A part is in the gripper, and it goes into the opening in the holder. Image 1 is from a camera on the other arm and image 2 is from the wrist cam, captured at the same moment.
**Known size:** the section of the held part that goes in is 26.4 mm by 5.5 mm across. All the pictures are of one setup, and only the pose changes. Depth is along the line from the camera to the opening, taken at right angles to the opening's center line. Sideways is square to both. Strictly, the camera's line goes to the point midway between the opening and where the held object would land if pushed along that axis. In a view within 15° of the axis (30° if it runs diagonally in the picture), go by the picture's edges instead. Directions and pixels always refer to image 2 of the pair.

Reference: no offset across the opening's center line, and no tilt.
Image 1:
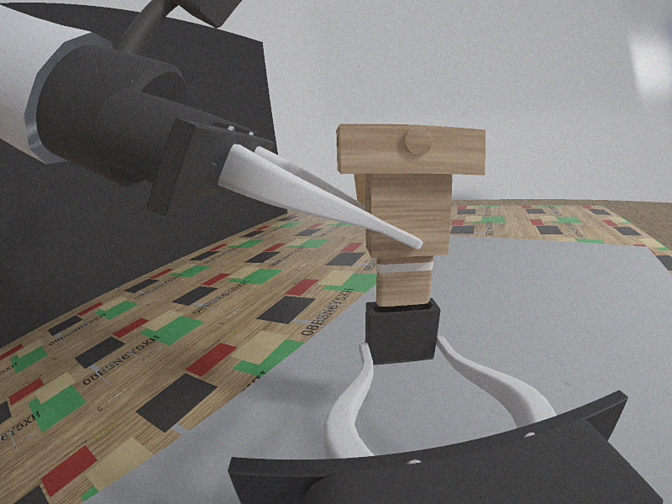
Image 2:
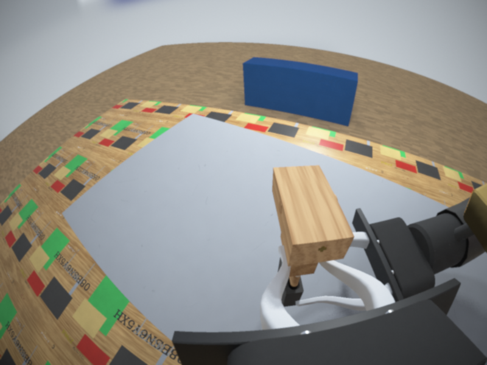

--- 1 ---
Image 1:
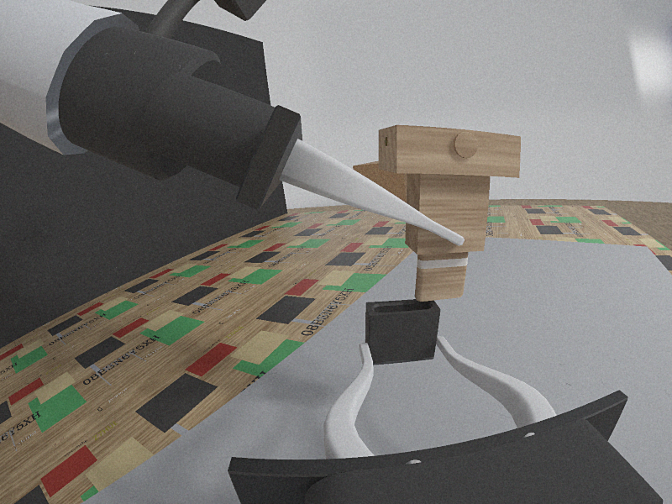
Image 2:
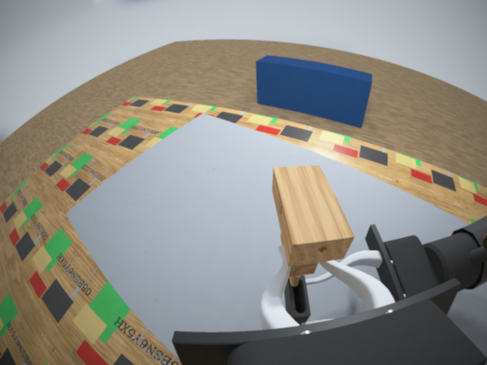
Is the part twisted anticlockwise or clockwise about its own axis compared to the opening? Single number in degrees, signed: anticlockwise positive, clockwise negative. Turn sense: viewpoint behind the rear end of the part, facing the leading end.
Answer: 3
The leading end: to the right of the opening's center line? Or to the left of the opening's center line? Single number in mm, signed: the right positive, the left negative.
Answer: -11
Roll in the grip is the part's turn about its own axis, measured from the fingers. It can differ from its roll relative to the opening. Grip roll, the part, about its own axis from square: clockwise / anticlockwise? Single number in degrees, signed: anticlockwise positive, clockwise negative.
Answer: 0
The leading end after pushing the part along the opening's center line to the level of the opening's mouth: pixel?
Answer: [291, 273]
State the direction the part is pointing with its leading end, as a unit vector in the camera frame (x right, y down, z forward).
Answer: [0.04, 0.78, 0.62]

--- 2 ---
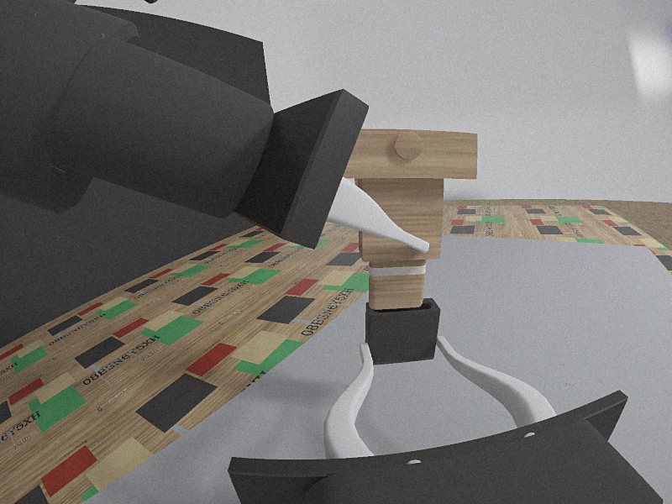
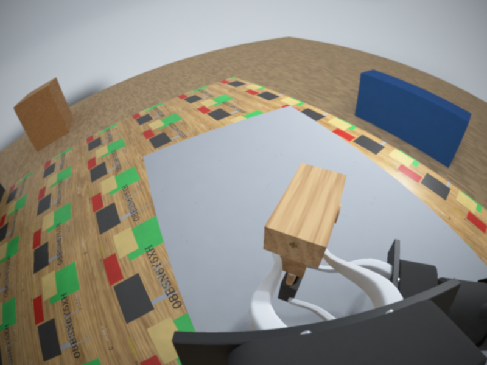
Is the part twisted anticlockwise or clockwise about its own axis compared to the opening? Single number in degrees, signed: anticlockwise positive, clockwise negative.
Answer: -1
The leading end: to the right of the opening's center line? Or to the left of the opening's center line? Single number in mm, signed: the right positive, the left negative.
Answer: -1
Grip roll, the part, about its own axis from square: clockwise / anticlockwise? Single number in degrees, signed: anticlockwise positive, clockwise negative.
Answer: -31
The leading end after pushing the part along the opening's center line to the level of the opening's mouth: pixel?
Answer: [294, 272]
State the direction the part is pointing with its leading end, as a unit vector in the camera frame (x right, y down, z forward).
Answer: [0.04, 0.78, 0.62]
